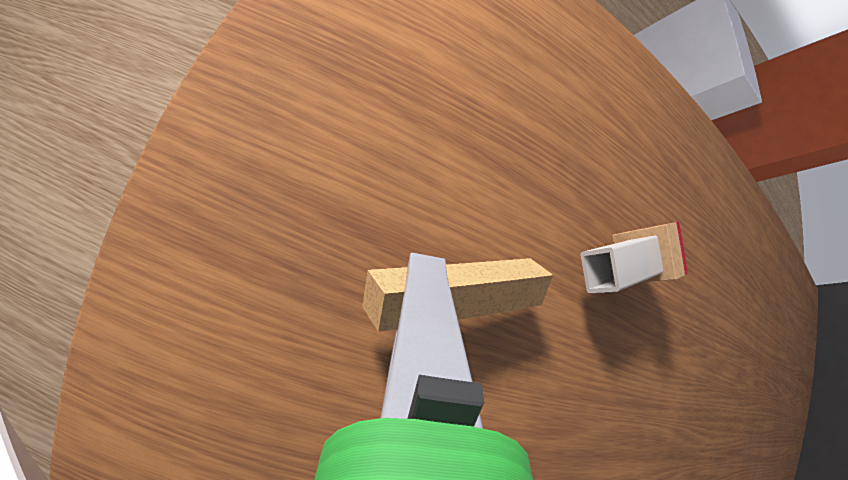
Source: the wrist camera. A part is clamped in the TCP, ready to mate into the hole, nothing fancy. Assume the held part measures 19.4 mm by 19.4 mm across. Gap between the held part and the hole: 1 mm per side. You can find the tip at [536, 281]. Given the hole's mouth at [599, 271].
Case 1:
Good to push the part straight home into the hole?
No. Tilt the part's tail end 5° toward the bottom of the picture and 4° further from the camera, pivoting on its tip. Twist it 34° anticlockwise, as seen from its tail end. Shift the part 0.0045 m toward the bottom of the picture and 0.0086 m nearer to the camera. Then guide it straight in.
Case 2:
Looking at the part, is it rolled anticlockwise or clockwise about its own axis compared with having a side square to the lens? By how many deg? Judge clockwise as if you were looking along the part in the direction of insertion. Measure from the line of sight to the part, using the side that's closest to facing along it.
35° clockwise
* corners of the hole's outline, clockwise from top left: [583, 256], [609, 252], [615, 286], [589, 288]
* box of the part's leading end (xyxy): [520, 258, 553, 305]
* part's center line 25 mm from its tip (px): [502, 285]
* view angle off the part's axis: 45°
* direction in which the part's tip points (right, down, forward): [0.86, -0.03, 0.50]
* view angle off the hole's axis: 40°
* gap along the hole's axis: 0.0460 m
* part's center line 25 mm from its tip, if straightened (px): [501, 290]
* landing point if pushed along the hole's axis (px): [587, 267]
